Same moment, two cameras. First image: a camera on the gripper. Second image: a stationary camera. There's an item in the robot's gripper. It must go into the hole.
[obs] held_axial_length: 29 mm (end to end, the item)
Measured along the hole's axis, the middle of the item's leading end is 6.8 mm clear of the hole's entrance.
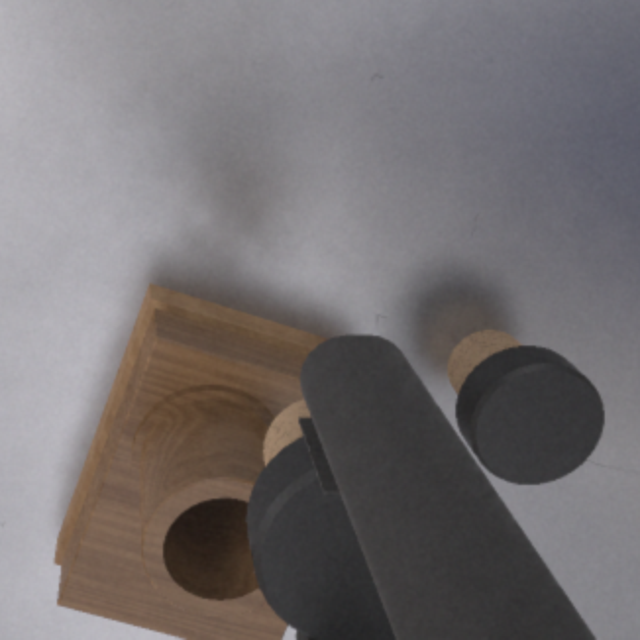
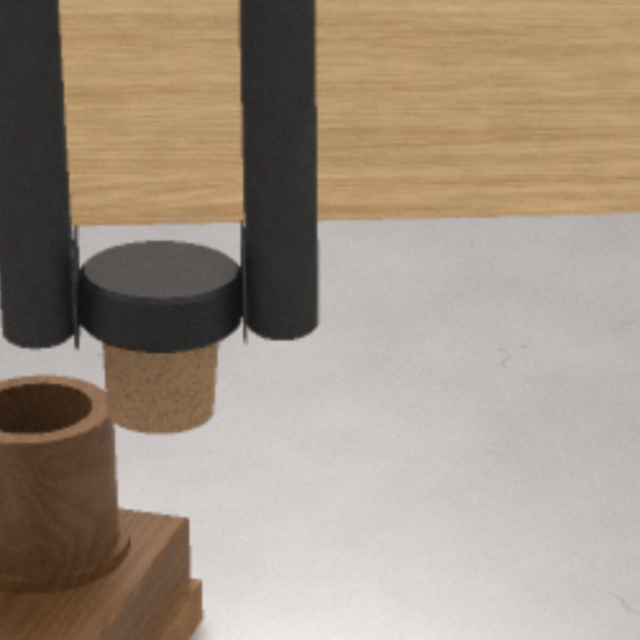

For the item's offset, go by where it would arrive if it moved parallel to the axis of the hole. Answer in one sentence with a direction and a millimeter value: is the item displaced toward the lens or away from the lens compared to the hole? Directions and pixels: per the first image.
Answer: It is displaced 20.7 mm toward the lens.
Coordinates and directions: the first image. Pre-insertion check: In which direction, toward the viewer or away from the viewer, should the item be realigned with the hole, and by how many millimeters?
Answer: Away from the viewer, 20.7 mm
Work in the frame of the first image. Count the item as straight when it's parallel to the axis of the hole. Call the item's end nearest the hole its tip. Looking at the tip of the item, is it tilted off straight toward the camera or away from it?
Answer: Away
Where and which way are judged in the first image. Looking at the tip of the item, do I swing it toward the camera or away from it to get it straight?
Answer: Toward
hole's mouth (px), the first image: (222, 549)
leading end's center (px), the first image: (321, 449)
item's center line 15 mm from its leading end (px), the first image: (339, 499)
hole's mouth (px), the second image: (34, 408)
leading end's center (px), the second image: (160, 410)
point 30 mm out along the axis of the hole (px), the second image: (25, 268)
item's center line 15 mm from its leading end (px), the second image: (160, 338)
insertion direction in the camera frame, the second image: [-0.02, 0.92, 0.39]
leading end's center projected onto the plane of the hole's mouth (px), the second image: (161, 442)
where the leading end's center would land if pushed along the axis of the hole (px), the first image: (313, 428)
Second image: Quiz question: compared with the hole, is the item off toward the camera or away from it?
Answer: Toward it
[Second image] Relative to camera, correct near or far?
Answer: Far
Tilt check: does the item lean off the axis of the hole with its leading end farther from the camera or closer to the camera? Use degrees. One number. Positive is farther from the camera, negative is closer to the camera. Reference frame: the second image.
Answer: -1
